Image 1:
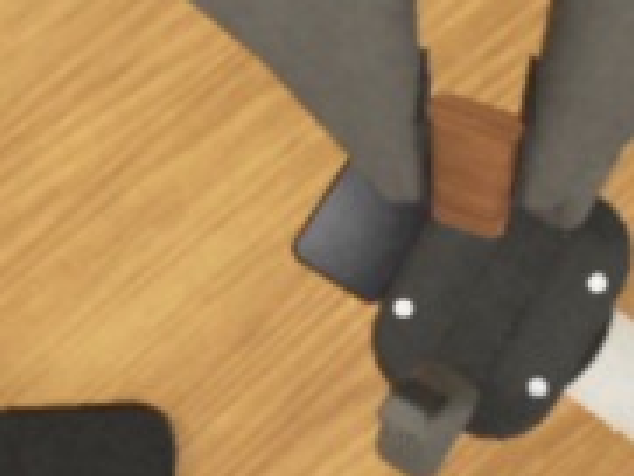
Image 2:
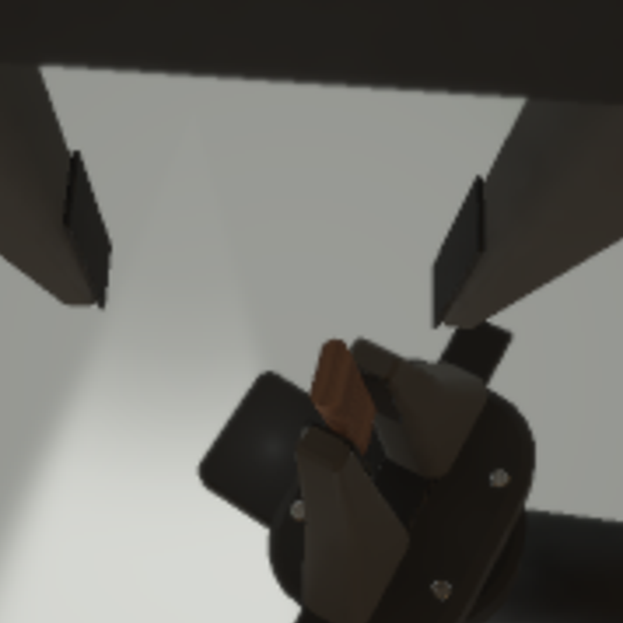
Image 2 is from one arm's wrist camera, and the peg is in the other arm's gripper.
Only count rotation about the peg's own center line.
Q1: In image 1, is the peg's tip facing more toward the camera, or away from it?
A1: away

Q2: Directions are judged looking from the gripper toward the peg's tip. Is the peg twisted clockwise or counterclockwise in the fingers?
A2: clockwise

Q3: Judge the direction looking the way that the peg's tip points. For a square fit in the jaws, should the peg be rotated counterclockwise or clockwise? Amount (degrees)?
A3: 15° counterclockwise

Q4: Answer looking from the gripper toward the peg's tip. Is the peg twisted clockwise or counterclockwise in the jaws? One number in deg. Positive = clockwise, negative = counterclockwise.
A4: 15
